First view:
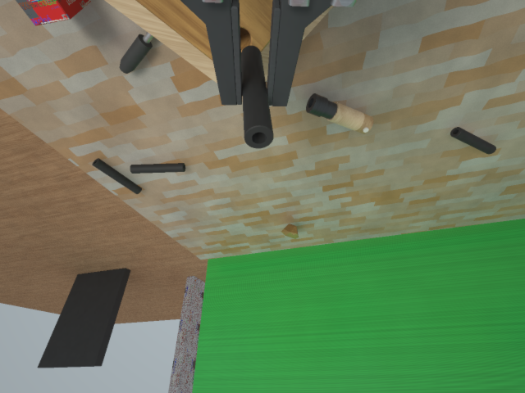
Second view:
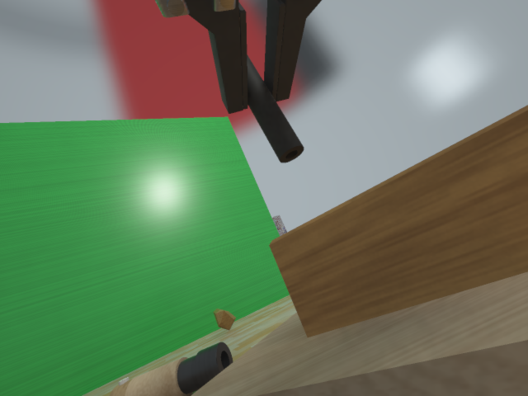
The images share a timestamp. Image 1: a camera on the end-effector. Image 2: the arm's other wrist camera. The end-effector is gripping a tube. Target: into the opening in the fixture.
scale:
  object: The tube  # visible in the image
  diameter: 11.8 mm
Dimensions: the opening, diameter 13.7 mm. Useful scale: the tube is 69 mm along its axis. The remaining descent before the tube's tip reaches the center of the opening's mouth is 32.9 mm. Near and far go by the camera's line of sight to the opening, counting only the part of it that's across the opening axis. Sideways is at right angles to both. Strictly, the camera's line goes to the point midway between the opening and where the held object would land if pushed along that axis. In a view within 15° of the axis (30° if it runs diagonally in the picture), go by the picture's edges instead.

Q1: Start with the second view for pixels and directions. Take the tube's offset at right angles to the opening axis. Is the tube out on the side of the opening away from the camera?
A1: No
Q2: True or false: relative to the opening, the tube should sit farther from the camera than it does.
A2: True
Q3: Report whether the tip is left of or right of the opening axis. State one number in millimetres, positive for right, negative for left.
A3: -4.5
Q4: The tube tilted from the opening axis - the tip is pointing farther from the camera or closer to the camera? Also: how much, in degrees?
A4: 1 degree farther
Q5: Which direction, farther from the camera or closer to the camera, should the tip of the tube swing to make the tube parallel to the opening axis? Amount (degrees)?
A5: 1 degree closer
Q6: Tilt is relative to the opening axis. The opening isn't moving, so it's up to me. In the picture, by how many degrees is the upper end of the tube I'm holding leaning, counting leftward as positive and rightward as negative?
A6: 3°
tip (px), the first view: [251, 56]
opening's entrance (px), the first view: [240, 39]
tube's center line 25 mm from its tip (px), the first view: [253, 79]
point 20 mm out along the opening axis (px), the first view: [239, 54]
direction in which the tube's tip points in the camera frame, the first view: [-0.07, -0.81, 0.58]
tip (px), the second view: [291, 154]
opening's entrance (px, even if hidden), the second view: [338, 220]
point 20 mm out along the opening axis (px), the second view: [316, 179]
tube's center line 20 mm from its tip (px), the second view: [271, 119]
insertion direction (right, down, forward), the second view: [0.38, 0.87, -0.32]
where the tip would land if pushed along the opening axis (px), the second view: [327, 223]
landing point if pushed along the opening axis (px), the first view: [251, 32]
